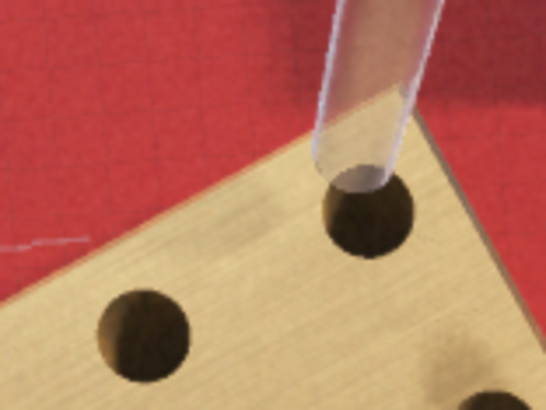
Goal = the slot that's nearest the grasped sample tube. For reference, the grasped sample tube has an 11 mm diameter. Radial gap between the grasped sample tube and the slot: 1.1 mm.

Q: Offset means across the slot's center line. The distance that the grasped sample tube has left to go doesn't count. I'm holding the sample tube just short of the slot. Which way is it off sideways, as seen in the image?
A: Left.

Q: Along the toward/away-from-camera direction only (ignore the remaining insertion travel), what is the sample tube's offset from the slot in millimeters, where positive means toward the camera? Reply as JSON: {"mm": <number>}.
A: {"mm": -0.8}

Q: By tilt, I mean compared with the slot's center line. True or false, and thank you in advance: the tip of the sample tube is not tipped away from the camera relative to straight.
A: True

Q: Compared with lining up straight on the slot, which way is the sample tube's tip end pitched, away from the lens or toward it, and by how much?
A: Toward the lens, 2°

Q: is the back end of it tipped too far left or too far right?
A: right

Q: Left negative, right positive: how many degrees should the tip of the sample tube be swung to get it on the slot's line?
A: 9°

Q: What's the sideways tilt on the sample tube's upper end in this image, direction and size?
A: Right, 9°
